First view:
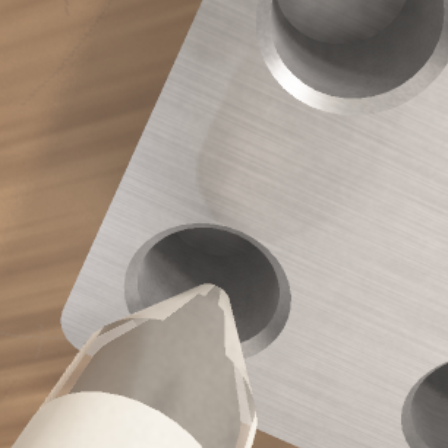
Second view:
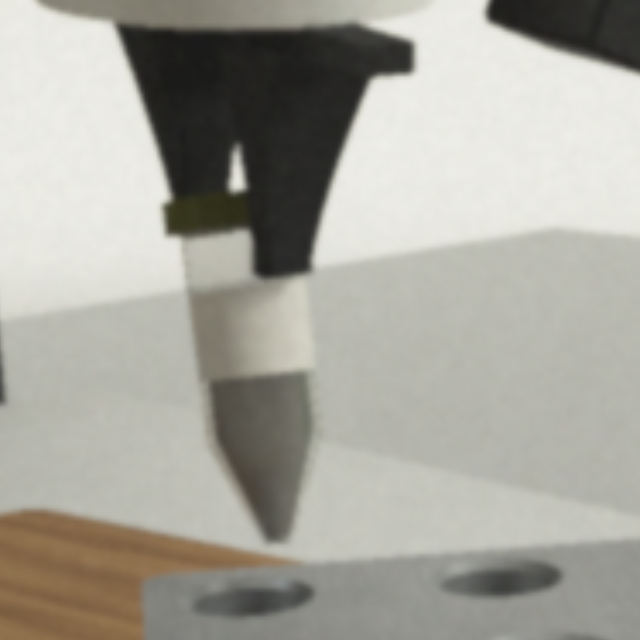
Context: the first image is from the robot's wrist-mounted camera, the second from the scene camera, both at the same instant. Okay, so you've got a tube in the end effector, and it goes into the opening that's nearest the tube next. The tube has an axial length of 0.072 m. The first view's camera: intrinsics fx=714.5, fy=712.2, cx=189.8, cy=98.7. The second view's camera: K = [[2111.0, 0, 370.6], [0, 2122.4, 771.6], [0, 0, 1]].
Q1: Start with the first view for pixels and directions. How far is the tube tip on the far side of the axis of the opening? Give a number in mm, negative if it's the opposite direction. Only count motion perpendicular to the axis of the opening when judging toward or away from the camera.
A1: -7.5
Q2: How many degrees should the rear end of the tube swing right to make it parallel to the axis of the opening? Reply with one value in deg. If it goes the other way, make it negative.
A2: 10.4
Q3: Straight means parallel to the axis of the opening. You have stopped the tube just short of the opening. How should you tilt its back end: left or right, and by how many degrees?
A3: Right, 10.4°
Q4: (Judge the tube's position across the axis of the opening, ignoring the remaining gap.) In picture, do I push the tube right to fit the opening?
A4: No
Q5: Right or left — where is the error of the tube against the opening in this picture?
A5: Right
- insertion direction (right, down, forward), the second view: [0.04, 0.93, 0.37]
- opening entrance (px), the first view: (206, 296)
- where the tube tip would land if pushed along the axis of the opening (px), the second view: (281, 591)
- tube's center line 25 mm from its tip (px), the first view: (154, 416)
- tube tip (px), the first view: (210, 300)
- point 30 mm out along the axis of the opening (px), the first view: (182, 431)
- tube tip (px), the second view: (278, 542)
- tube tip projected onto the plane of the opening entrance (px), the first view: (217, 261)
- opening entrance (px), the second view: (247, 596)
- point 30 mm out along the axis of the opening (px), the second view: (237, 458)
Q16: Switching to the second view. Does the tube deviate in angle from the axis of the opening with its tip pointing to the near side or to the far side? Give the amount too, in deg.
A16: near side, 9.8 degrees
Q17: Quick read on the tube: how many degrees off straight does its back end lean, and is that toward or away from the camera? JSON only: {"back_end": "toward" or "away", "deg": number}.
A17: {"back_end": "away", "deg": 9.8}
